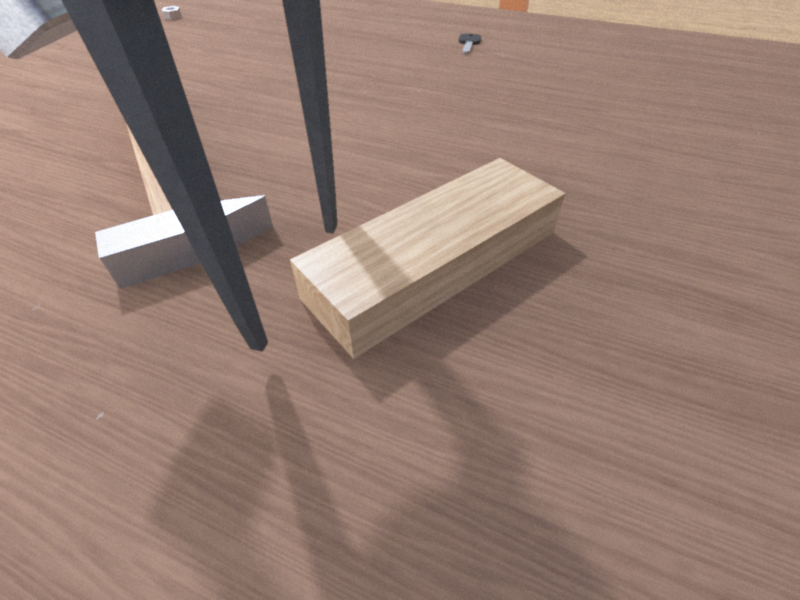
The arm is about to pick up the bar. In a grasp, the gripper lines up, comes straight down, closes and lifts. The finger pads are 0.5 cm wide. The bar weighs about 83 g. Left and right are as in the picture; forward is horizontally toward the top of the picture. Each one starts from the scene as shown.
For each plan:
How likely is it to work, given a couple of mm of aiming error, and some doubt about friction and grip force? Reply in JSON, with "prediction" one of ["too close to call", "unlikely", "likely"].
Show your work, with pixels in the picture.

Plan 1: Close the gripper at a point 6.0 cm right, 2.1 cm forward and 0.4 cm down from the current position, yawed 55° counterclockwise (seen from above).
Open fingertips: (386, 222) and (484, 298)
Their height above the table: 0.6 cm
Way in: clear.
The fingers overlap it by 1.9 cm from their tips.
Width at the pads: 4.3 cm
Once gripped, the pads press on it head-on.
Weight: about 83 g
Center of mass: (436, 244), 0.3 cm horizontally from the middle of where it's gripped
The pads can hold that.
Answer: {"prediction": "likely"}

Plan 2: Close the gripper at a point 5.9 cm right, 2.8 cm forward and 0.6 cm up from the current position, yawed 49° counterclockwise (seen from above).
Open fingertips: (389, 196) and (477, 273)
Their height above the table: 1.6 cm
Way in: clear.
The fingers overlap it by 0.9 cm from their tips.
Width at the pads: 4.3 cm
Once gripped, the pads press on it about 5° from head-on.
Weight: about 83 g
Center of mass: (436, 244), 0.0 cm horizontally from the middle of where it's gripped
The pads can hold that.
Answer: {"prediction": "likely"}
